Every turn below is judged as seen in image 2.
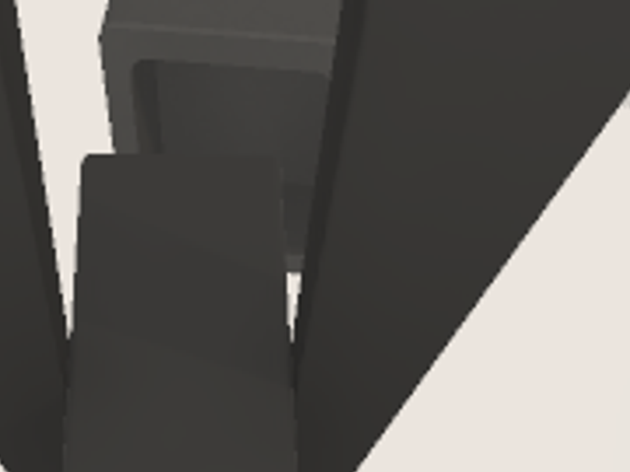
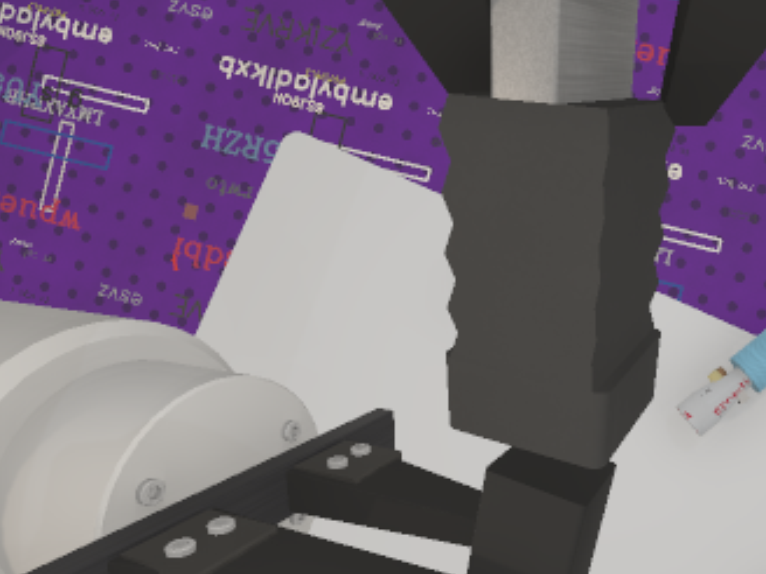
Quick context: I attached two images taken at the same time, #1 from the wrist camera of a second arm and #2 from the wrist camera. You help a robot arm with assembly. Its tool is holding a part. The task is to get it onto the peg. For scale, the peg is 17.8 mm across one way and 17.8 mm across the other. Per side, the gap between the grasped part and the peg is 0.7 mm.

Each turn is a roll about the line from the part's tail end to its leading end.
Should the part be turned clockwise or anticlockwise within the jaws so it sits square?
Anticlockwise
